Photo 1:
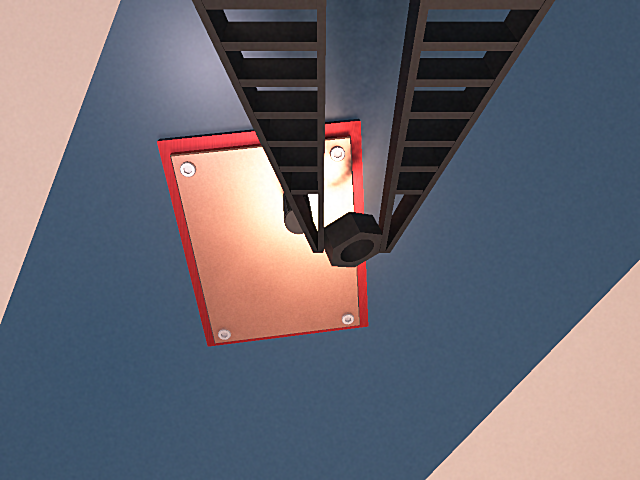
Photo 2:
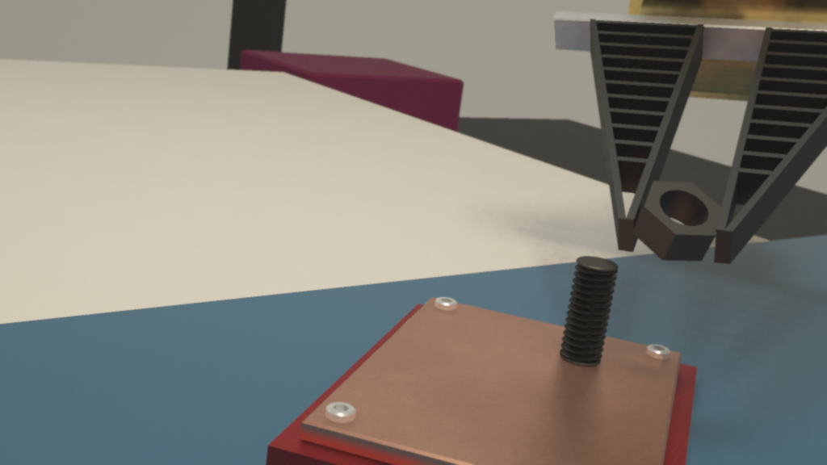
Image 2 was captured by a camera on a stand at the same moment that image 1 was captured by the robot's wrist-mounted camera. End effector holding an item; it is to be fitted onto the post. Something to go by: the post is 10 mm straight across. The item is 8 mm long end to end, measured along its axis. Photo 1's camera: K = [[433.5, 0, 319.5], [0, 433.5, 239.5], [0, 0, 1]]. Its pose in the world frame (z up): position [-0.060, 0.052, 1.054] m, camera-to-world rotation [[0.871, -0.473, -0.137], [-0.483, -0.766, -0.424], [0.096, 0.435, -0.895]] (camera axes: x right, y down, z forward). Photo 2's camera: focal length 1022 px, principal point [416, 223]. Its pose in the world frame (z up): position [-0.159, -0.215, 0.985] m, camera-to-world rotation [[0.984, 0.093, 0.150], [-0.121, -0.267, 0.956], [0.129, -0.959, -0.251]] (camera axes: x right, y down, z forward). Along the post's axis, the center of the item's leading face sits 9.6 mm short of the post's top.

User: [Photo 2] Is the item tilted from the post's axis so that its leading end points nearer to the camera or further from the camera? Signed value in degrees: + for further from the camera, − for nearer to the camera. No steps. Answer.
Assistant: 29

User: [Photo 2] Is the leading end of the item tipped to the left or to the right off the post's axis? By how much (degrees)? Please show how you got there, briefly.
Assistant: Leading end at [670, 234]
10 mm back along its center line: [686, 202]
If it were straight, that would be at [679, 190]
The difference has a component of 9.0 px to the right
At about 4.76 px/mm, that's 9.0 / 4.76 = 1.9 mm
Its back end leans asin(1.9 / 10) = 11° that way, so its leading end points to the left
So: left, 11 degrees

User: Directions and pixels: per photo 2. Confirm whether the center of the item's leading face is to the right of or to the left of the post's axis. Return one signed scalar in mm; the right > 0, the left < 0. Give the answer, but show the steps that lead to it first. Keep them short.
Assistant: Leading end at [670, 234], post at [597, 262]
Gap along the axis ≈ 9.6 mm
Pushed straight on, it lands at [662, 275]
Its miss has a component of 65.8 px to the right
Scale that way ≈ 4.54 px/mm
Offset = 65.8 / 4.54 = 14.5 mm
So: 14.5

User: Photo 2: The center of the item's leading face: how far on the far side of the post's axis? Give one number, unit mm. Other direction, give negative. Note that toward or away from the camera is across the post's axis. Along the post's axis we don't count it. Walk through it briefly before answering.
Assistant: Photo 2: leading end at [670, 234], post at [597, 262]
Photo 1: leading end at [346, 229], post at [298, 221]
Let g be the gap along the axis, d the offset away from photo 2's camera, and s the offset to the right in photo 2
s ≈ 14.5 mm
In photo 2 it looks 8.9 mm out along the axis: 0.97 g + 0.26 d - 0.01 s = 8.9
In photo 1 it looks 4.5 mm out along the axis: 0.4 g - 0.92 d - 0.03 s = 4.5
Solving: g = 9.6 mm, d = -1.2 mm
So: -1.2

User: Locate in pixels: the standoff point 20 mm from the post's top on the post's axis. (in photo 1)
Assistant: [302, 249]

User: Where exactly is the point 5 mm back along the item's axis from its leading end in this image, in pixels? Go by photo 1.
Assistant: [352, 242]

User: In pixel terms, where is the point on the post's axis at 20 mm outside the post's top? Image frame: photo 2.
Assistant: [613, 176]

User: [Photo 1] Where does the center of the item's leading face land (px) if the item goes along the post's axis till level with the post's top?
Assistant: [342, 217]
